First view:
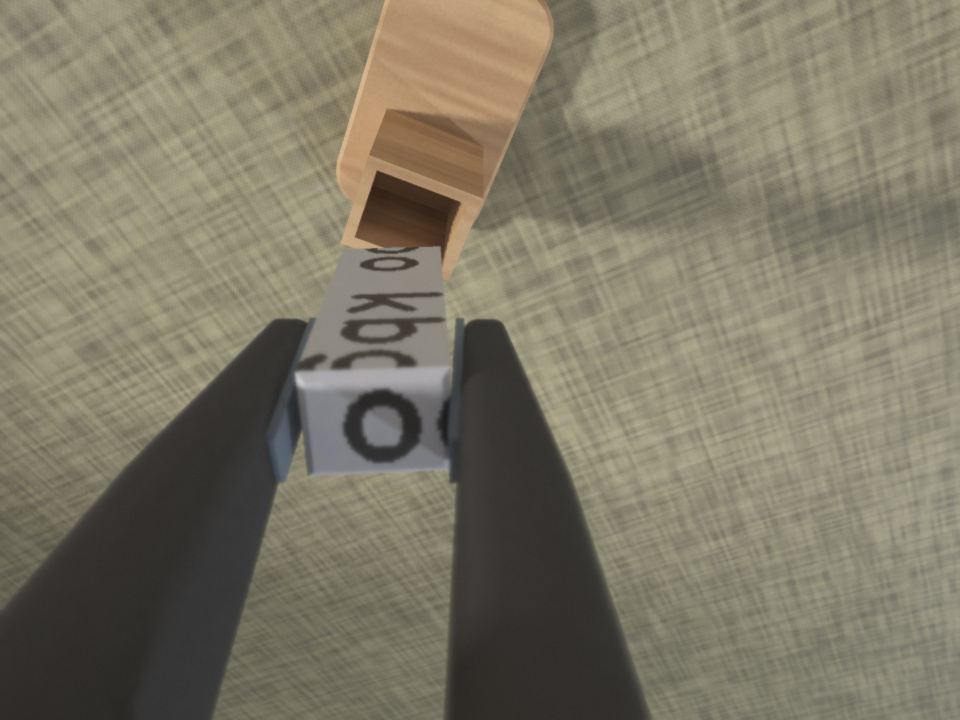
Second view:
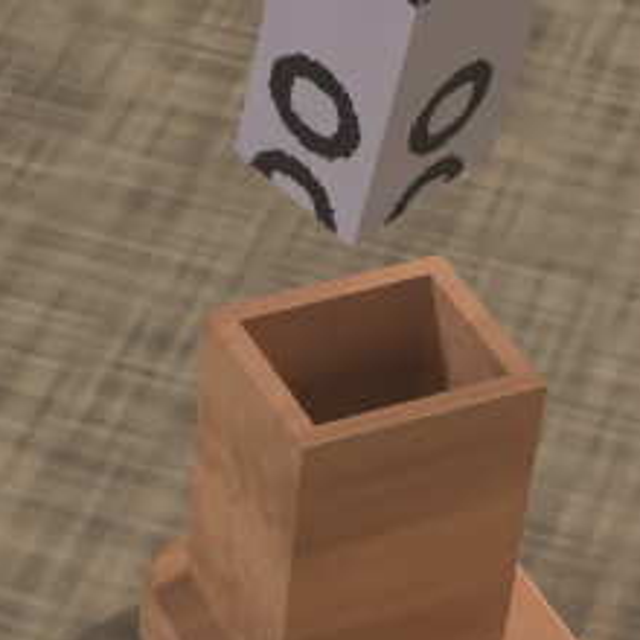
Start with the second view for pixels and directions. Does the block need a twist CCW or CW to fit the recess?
It needs a 22° twist CW.
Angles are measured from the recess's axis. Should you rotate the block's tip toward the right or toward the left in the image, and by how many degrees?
Toward the right, 6°
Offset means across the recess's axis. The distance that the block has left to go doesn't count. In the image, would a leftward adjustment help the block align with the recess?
No
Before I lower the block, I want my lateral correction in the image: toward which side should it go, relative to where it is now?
The right.
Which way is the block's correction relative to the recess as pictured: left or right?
Right
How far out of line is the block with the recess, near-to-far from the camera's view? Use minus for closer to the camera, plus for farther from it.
+4.5 mm
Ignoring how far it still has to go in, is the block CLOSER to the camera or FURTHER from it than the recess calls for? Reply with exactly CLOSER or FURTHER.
FURTHER
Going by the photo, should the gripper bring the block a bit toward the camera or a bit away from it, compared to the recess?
A bit toward the camera, 4.5 mm.
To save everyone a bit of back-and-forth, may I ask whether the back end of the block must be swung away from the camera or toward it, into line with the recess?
Away
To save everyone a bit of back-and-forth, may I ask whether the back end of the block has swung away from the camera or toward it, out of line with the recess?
Toward
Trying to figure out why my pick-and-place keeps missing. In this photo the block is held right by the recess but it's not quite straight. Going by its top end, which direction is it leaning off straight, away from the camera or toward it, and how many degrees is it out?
Toward the camera, 10°
